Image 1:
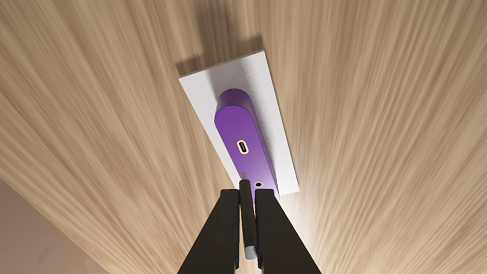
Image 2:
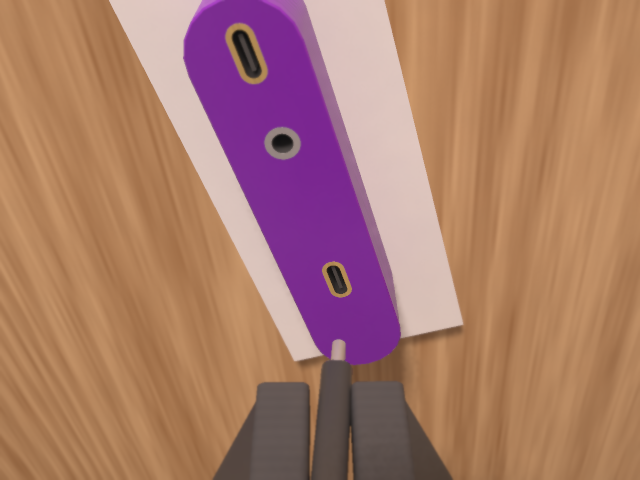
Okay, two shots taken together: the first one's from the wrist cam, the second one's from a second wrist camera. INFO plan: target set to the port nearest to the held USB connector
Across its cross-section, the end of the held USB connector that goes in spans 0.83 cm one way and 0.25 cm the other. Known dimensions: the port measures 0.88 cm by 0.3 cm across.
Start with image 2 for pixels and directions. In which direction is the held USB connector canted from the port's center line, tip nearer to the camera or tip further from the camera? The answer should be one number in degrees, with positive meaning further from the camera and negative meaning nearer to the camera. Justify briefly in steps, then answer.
If it were straight, the held USB connector would be seen about 48° from end-on
It's seen about 48° from end-on
Its rear end leans 48 - 48 = 0°
Answer: 0

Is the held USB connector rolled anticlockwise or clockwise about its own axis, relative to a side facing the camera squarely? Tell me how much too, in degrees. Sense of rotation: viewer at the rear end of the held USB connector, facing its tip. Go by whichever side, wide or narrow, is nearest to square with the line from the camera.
anticlockwise, 2 degrees

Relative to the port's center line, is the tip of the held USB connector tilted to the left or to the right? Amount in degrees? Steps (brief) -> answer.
Tip at x=338, y=353
20 mm back along its center line: x=332, y=444
If it were straight, that would be at x=342, y=445
The difference has a component of 9.5 px to the left
At about 6.08 px/mm, that's 9.5 / 6.08 = 1.6 mm
Its rear end leans asin(1.6 / 20) = 5° that way, so its tip points to the right
Answer: right, 5 degrees

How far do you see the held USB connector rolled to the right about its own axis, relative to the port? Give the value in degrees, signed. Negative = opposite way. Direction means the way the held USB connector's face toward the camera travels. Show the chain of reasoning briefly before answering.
Across its tip, its midline runs from x=332, y=353 to x=345, y=354
Matched to the port, that would run from x=332, y=354 to x=345, y=352
So it's rolled about 17° to the right
Answer: 17

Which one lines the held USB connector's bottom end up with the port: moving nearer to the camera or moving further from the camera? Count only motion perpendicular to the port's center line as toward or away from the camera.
further

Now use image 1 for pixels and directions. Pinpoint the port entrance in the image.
x=242, y=147

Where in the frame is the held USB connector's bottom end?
x=243, y=176

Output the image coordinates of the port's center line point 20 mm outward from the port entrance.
x=242, y=171

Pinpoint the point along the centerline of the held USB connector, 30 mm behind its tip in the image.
x=249, y=232

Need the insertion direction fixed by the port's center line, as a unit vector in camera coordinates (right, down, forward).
[0.00, -0.61, 0.79]

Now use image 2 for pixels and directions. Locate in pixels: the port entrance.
x=337, y=279

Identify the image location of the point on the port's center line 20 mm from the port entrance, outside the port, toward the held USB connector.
x=339, y=347

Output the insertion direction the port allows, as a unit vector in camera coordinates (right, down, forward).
[0.00, -0.61, 0.79]

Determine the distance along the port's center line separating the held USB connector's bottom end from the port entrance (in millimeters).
22.5 mm

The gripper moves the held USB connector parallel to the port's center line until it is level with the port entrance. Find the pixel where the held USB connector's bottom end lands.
x=336, y=276

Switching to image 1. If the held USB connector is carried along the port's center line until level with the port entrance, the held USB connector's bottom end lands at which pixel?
x=243, y=148
